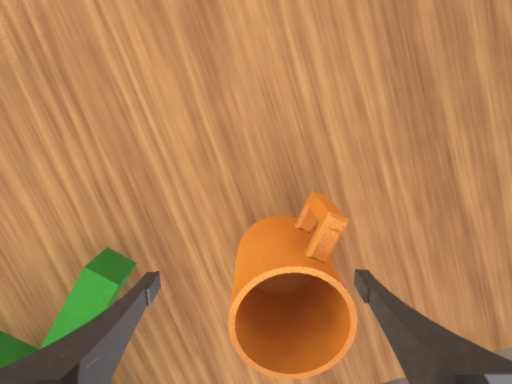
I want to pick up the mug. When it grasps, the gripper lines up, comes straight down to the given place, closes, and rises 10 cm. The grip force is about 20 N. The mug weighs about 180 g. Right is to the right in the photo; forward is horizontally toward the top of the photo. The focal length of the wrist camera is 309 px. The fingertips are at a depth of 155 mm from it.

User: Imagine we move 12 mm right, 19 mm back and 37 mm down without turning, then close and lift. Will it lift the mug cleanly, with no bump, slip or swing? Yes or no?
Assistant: Yes
